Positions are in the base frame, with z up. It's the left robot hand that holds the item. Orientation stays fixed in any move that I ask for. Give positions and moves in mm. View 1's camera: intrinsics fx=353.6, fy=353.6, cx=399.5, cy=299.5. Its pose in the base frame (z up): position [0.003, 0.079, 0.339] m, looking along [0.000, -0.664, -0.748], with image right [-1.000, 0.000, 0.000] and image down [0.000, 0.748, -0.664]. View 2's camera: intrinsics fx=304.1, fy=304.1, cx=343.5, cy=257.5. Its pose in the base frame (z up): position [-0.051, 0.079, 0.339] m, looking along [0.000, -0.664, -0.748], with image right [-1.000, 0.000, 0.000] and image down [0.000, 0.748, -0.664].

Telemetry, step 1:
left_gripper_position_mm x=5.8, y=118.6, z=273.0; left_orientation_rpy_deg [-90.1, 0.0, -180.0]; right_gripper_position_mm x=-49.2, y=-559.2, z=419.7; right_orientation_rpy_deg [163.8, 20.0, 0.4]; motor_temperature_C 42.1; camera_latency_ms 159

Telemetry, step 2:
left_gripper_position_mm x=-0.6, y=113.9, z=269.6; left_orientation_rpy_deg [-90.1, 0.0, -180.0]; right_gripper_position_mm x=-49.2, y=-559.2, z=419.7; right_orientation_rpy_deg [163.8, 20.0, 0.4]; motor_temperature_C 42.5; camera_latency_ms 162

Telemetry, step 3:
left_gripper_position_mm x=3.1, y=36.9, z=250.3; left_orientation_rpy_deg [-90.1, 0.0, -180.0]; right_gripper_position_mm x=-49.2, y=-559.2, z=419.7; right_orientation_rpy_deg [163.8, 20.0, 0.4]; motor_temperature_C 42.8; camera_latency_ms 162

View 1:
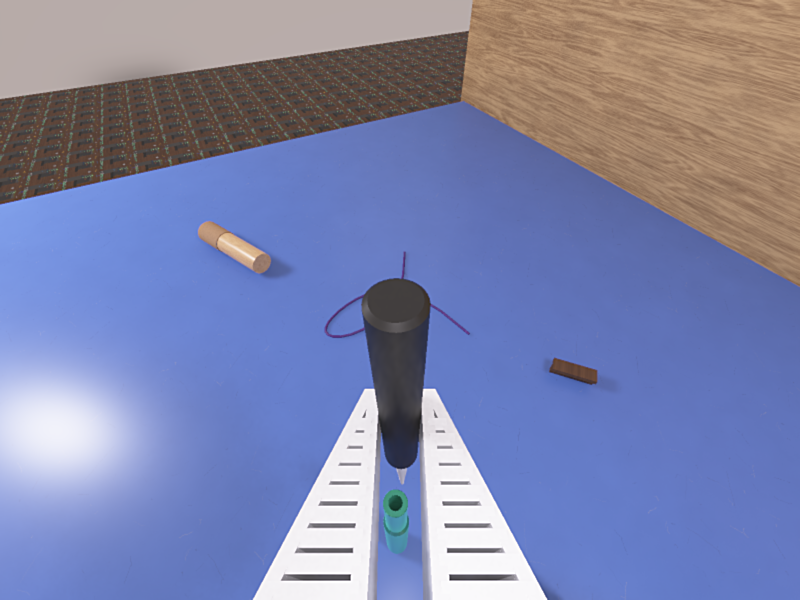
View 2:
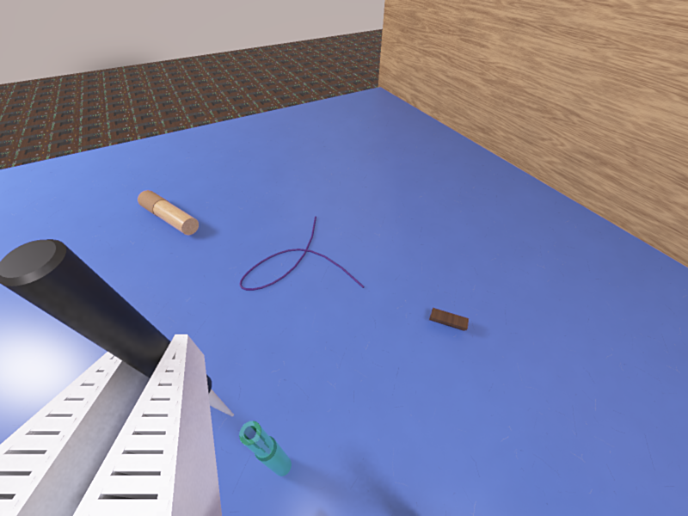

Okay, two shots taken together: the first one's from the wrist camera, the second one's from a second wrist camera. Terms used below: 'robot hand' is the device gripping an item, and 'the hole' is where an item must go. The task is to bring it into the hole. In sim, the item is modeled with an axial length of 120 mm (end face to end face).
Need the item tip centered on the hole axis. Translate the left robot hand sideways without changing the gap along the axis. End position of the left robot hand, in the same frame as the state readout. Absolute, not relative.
x=6.3, y=34.3, z=250.3
